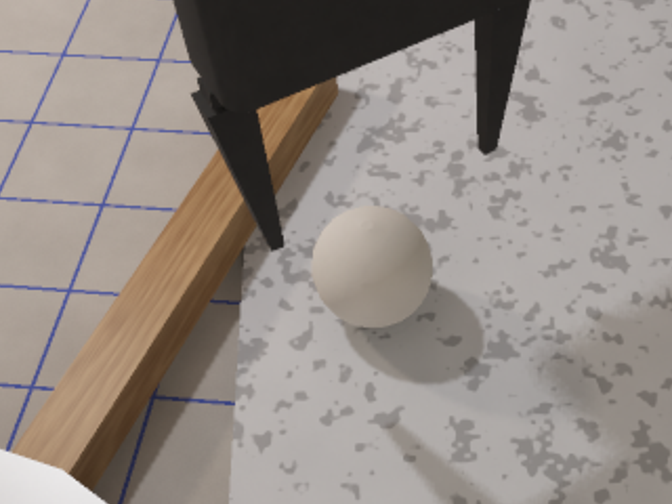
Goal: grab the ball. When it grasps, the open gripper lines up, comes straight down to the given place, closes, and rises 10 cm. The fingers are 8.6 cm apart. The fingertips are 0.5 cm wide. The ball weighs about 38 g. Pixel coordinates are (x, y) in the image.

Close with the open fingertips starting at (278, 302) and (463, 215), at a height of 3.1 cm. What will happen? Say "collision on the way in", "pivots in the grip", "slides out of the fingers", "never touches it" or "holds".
holds
